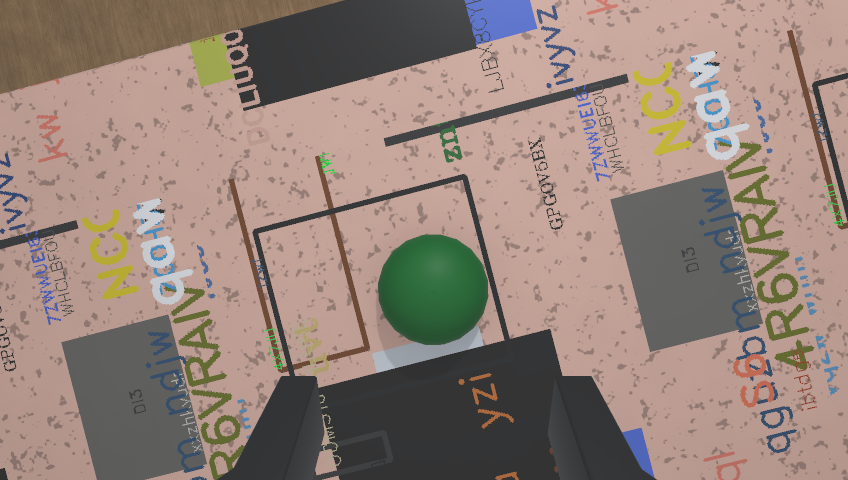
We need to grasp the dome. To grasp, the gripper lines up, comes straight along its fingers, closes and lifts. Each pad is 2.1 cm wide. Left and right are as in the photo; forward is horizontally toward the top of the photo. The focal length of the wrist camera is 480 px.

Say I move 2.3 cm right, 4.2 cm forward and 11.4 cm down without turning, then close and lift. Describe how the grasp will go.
A finger hits the dome on the way in.

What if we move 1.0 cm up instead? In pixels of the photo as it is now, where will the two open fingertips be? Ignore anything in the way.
(310, 421) and (561, 421)

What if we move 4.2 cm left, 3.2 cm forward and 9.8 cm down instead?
(282, 267) and (412, 266)

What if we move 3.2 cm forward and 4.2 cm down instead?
(348, 274) and (522, 273)

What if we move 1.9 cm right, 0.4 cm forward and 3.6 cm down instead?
(401, 358) and (582, 357)

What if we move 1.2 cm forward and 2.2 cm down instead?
(337, 344) and (534, 344)

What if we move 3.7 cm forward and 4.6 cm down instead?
(350, 261) and (520, 260)
